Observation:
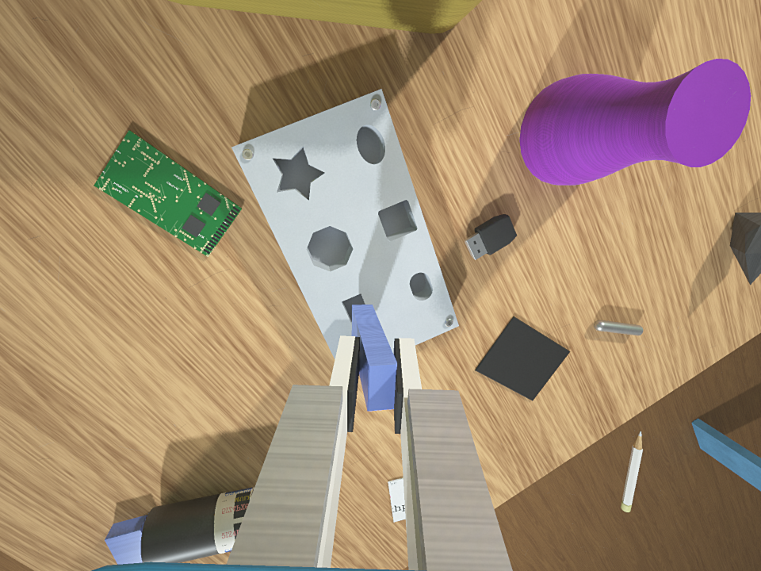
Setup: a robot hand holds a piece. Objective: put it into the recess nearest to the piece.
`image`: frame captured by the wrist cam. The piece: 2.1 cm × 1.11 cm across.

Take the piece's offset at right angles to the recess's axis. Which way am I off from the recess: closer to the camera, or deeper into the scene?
Deeper into the scene.
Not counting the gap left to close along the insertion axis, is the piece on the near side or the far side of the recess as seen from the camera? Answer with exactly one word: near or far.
far
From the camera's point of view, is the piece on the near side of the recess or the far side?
The far side.
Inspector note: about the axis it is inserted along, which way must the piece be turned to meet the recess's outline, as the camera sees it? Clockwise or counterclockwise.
counterclockwise
